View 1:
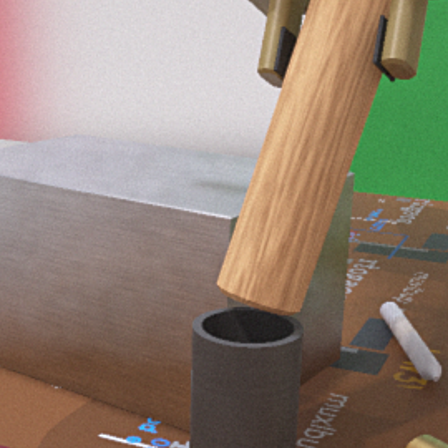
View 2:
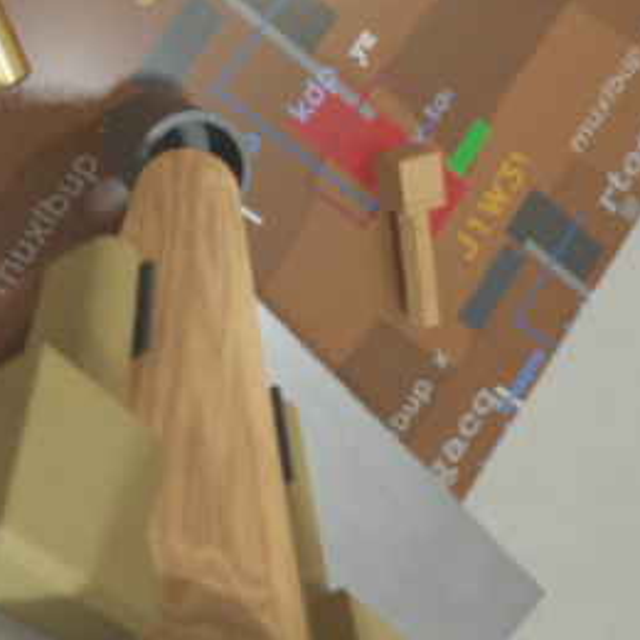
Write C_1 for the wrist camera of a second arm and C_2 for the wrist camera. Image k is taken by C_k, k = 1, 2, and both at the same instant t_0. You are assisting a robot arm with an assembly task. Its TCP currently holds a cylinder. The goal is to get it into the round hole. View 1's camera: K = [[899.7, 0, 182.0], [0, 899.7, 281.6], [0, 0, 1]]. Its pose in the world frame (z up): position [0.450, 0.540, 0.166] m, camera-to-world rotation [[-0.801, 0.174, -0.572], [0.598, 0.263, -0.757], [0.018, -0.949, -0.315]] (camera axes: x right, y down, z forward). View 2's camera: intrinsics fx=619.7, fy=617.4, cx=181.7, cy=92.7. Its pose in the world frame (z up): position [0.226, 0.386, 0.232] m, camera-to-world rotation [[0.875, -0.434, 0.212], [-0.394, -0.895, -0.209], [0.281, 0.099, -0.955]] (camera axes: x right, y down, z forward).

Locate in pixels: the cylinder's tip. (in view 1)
(256, 302)

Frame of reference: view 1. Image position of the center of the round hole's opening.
(247, 326)

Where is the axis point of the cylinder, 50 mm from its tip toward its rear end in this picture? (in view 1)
(303, 163)

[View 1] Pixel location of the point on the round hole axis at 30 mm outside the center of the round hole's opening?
(251, 241)

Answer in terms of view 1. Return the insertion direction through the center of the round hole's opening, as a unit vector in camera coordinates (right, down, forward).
[-0.02, 0.95, 0.31]

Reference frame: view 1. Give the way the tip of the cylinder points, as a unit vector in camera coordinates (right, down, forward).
[-0.31, 0.94, 0.15]

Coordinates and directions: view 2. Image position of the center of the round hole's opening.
(194, 172)

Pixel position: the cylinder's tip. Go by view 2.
(186, 196)

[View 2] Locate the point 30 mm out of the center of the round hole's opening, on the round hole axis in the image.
(229, 198)

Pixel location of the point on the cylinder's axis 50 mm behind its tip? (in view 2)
(180, 278)

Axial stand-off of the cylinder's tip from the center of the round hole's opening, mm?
6.5 mm

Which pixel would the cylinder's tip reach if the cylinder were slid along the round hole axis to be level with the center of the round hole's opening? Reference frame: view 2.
(180, 190)

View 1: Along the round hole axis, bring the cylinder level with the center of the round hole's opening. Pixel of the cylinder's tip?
(255, 319)

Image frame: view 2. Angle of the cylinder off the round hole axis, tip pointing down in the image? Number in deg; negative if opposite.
-5

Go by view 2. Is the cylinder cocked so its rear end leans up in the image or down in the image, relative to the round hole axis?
down

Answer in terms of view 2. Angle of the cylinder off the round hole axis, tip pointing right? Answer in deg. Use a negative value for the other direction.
18

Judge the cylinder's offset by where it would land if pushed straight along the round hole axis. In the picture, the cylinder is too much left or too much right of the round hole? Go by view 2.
Too much left

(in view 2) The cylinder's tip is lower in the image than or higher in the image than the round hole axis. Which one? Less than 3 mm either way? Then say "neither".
lower

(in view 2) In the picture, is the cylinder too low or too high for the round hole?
It's too low in the picture.

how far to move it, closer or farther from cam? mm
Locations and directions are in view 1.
closer, 6.5 mm

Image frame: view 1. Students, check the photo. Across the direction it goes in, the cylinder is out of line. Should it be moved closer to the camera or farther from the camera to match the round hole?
Closer

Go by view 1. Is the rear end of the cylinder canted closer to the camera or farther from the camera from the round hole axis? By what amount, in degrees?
farther, 11°

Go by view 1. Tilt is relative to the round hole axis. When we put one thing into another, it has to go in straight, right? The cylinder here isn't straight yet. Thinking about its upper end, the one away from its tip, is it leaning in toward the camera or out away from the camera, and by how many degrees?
Out away from the camera, 11 degrees.
